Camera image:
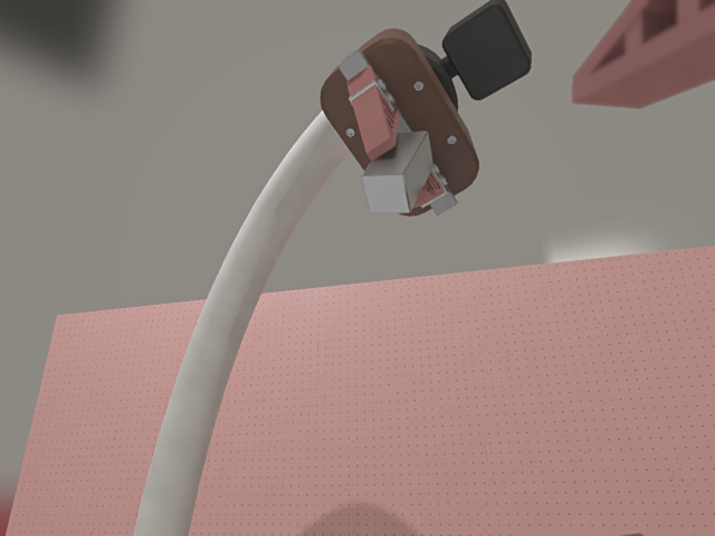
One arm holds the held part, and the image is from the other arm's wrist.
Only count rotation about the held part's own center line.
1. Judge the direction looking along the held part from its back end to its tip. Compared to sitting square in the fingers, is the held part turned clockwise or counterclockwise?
counterclockwise

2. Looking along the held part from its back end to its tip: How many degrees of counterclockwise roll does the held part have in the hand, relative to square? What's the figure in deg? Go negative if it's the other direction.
23
